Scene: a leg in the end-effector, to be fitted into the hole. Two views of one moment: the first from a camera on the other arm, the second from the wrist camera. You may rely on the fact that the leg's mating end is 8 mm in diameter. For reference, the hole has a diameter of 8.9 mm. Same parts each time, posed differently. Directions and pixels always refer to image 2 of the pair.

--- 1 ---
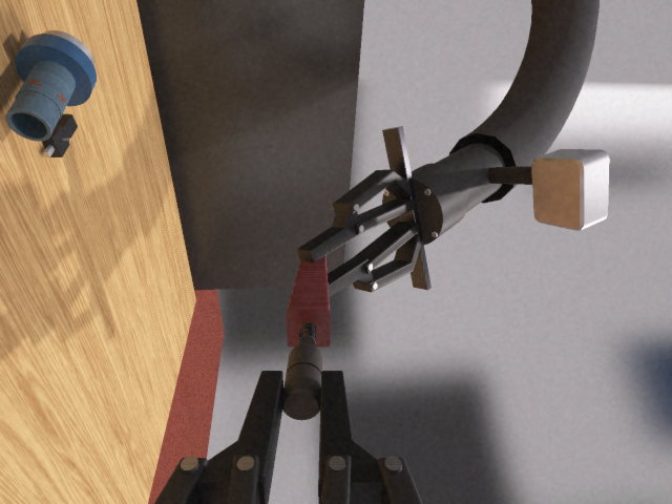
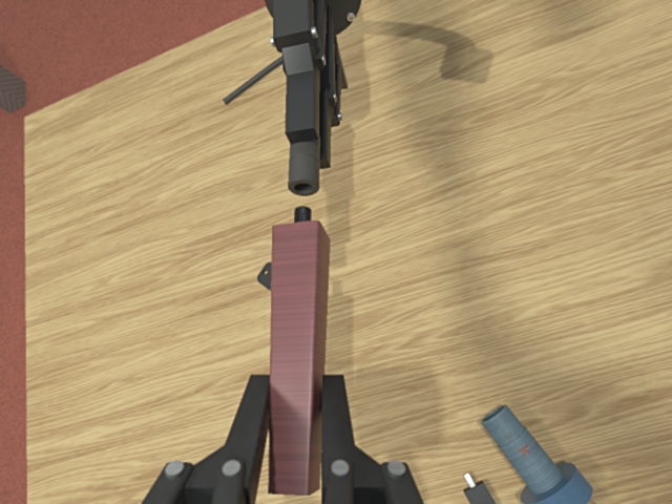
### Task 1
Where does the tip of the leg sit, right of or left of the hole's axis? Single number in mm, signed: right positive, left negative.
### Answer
0.0

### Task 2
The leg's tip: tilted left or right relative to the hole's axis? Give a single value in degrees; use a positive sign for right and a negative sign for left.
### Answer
0.0
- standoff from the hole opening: 11.2 mm

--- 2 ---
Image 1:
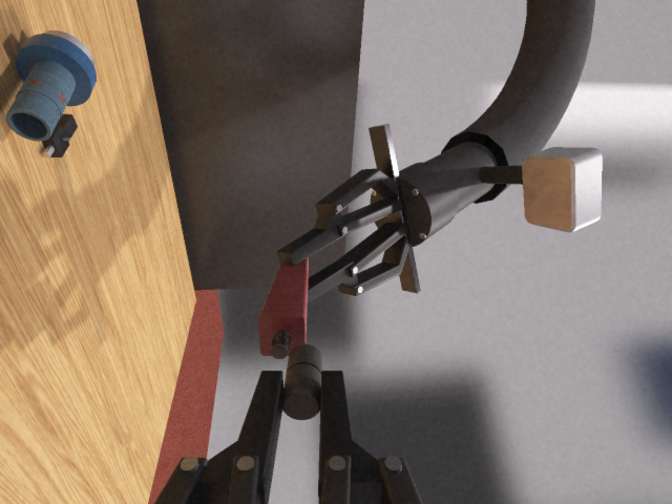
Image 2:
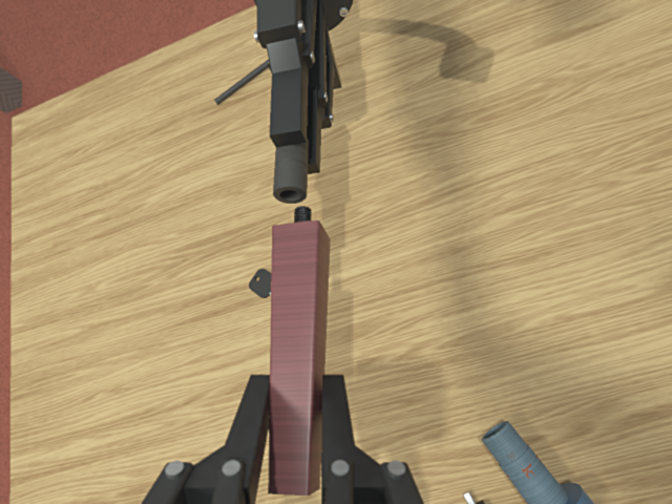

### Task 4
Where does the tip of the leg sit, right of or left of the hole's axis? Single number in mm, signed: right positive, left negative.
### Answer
5.9

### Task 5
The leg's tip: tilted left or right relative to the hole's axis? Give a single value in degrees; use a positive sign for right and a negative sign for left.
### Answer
0.0
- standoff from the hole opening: 0.9 mm
